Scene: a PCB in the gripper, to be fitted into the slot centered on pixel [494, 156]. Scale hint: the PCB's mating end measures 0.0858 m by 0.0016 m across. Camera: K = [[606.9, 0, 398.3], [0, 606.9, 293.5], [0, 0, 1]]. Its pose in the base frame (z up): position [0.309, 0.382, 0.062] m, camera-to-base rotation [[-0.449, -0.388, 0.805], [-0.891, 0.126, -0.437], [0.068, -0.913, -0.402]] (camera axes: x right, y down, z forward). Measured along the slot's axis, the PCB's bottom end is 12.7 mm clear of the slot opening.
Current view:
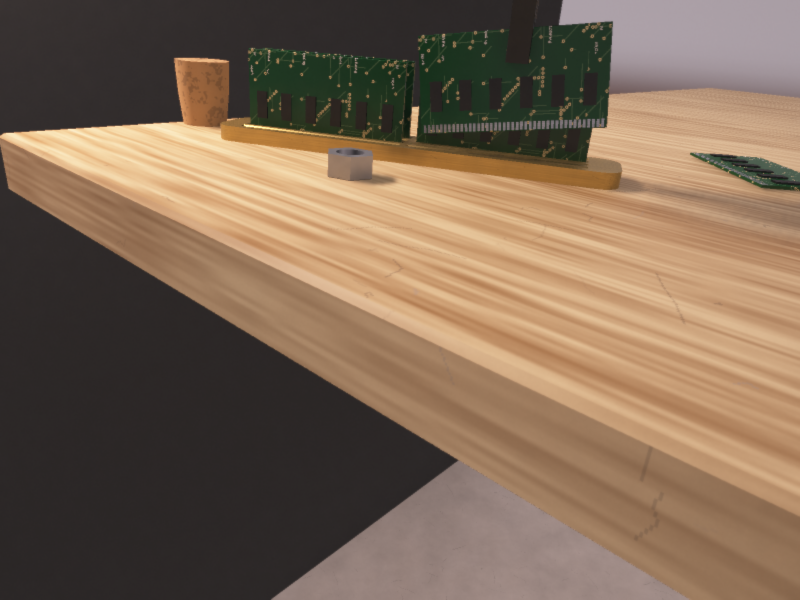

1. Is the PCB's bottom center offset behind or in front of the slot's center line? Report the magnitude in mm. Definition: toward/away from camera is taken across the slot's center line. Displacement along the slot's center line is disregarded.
Can't tell exactly from this view: probably between 3 mm in front and 9 mm behind. A closer look or another angle would help.
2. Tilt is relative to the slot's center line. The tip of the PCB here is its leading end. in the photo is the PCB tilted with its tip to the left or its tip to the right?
right
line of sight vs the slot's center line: 79.8°
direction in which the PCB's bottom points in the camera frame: [0.05, 0.95, 0.31]
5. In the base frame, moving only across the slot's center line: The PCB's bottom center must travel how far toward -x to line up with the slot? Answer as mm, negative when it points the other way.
-5
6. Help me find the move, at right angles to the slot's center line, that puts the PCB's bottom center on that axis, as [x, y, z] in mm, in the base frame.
[4.6, 4.4, 0.0]
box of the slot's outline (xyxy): [408, 145, 584, 167]
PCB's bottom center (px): (510, 130)
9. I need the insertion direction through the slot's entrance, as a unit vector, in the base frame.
[0.00, 0.00, -1.00]
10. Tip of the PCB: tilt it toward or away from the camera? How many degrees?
Away, 4.5°
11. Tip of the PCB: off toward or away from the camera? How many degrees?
Toward, 4.5°
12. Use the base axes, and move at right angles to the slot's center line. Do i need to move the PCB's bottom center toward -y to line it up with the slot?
no
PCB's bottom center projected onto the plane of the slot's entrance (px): (507, 157)
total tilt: 8.8°
